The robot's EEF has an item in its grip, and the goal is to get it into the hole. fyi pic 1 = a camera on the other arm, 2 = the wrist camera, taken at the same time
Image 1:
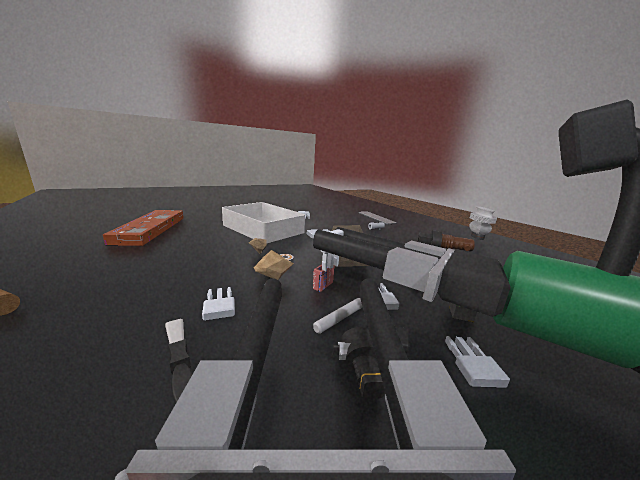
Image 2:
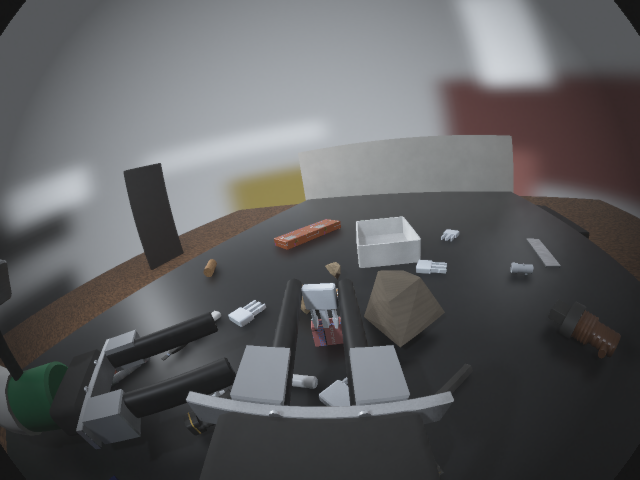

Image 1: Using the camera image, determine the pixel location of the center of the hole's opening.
[324, 266]
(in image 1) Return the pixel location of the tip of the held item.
[330, 267]
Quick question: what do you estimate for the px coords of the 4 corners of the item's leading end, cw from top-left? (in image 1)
[321, 269], [334, 264], [338, 265], [325, 271]
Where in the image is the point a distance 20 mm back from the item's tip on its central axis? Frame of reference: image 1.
[331, 250]
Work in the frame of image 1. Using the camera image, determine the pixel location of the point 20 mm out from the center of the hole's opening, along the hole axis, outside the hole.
[325, 249]
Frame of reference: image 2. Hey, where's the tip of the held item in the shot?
[326, 326]
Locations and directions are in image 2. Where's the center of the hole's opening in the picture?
[326, 321]
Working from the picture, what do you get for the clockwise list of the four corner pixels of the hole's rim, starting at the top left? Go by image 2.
[313, 321], [339, 317], [339, 322], [313, 325]
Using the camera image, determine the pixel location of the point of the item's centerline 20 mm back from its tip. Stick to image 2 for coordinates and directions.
[322, 307]
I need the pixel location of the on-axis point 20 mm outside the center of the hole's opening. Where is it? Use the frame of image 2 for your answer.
[322, 303]
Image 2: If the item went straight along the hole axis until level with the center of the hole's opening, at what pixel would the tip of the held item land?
[326, 326]
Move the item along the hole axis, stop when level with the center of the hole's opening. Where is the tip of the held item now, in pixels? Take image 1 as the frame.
[330, 267]
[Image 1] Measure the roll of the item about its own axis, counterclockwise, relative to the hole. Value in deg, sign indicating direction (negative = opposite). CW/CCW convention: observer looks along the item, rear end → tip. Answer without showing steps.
-12.9
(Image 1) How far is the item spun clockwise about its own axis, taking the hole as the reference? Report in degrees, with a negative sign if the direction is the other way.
12.9
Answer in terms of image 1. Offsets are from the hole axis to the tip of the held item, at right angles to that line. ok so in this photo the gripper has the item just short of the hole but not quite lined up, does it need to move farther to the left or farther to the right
farther to the left
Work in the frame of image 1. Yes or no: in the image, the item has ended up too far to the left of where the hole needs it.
No
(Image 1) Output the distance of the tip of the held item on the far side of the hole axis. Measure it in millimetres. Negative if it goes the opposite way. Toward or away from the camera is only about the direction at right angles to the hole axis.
-3
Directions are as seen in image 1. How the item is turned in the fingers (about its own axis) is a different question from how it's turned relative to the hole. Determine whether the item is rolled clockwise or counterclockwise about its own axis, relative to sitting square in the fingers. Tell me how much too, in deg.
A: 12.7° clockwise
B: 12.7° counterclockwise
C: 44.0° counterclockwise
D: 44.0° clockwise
A
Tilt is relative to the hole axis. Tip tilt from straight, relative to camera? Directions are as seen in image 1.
2.3° away from the camera.
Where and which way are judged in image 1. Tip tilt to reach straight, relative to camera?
2.3° toward the camera.
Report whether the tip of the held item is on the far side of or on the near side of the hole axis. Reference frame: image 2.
near side
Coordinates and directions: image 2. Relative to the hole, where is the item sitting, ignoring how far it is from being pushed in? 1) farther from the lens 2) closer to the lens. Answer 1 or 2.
2
